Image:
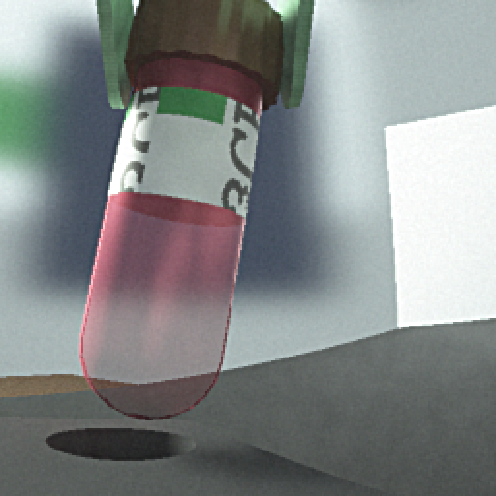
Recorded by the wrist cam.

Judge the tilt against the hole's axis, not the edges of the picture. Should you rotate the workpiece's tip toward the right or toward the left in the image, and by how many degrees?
Toward the right, 9°
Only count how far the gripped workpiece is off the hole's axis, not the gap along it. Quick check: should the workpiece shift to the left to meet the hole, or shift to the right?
It should shift to the left.
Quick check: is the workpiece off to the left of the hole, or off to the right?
It's off to the right.
